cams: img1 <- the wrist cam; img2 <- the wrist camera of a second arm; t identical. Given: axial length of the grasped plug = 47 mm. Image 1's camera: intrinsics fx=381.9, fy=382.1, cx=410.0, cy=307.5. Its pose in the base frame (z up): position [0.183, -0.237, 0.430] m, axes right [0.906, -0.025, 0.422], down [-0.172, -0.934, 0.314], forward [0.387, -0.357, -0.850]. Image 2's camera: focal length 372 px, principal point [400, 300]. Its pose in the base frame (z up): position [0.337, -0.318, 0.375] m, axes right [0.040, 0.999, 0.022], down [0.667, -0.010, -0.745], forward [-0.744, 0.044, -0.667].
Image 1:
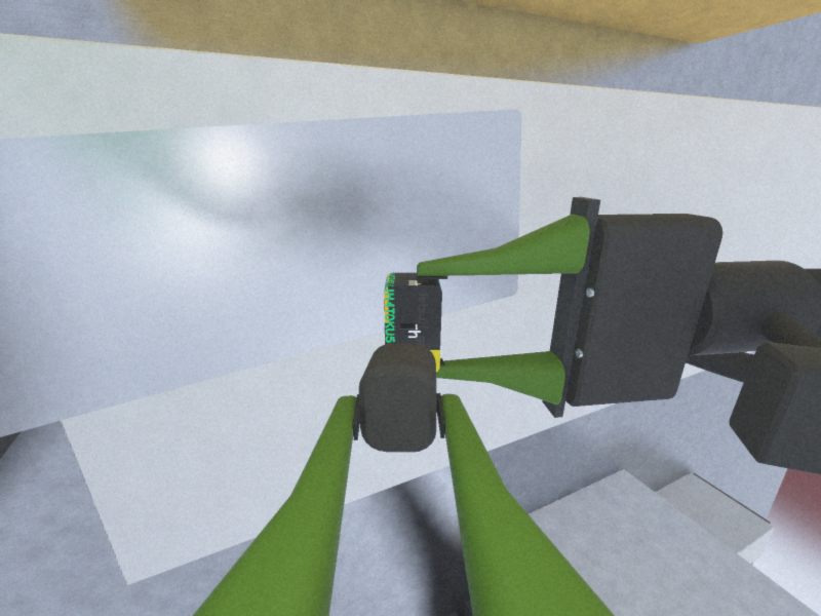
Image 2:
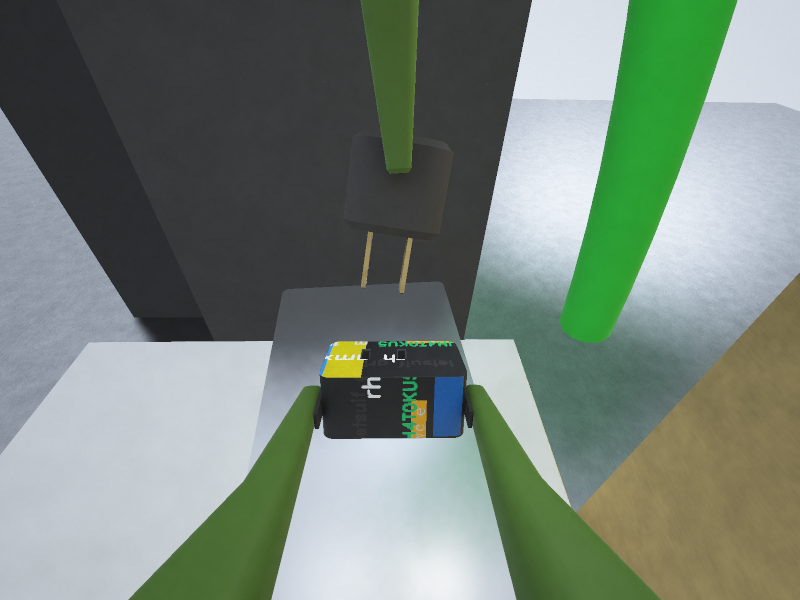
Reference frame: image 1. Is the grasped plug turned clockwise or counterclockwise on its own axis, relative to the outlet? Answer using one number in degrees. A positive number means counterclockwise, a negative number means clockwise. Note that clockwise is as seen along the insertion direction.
1
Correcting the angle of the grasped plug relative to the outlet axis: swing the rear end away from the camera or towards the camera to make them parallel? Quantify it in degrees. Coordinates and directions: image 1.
away, 9°
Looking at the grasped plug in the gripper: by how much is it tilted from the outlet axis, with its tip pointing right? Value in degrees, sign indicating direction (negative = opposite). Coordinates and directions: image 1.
4
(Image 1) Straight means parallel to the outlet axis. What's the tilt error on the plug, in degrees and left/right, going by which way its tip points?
4° right
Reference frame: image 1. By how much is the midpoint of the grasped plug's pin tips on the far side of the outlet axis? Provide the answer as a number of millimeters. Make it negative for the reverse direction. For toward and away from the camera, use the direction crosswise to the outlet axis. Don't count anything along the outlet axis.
0.3
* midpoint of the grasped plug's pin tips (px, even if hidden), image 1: [407, 361]
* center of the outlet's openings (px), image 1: [407, 338]
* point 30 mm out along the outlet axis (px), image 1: [407, 368]
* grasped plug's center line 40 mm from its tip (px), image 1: [399, 403]
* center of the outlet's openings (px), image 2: [383, 353]
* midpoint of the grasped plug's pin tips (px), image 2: [382, 289]
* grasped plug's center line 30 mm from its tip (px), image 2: [395, 197]
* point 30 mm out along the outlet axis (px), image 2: [382, 270]
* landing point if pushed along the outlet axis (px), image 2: [383, 353]
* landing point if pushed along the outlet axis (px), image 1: [407, 338]
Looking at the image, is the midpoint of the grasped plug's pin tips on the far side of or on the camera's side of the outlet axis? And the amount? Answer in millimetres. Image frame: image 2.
far side, 0.2 mm
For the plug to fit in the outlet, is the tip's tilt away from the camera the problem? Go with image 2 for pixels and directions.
No
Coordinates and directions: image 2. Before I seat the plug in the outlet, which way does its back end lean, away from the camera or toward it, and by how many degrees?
Away from the camera, by 4 degrees.
